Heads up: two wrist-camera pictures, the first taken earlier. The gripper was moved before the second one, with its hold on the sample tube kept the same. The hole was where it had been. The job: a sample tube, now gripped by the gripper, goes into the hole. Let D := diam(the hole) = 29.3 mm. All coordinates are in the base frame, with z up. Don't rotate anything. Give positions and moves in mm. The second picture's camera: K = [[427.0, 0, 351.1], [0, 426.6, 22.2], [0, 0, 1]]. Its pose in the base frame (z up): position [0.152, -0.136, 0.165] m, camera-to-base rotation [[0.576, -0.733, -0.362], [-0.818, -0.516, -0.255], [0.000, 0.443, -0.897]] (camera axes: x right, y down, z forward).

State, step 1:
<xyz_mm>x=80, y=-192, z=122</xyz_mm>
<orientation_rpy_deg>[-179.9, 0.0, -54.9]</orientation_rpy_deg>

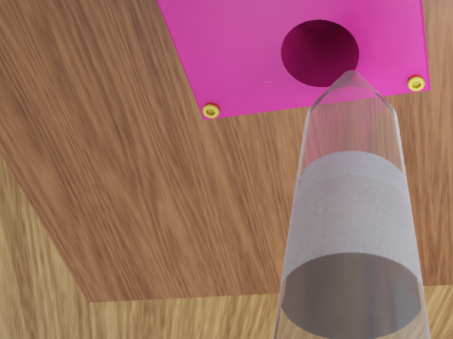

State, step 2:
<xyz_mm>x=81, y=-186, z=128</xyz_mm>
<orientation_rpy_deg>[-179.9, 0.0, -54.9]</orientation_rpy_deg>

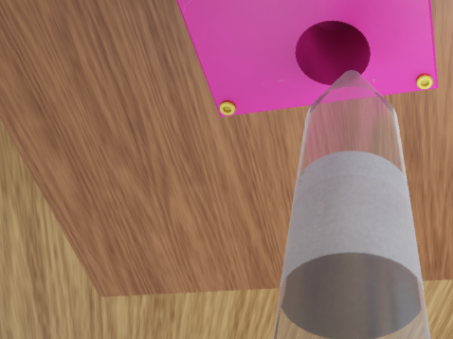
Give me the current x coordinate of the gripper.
81
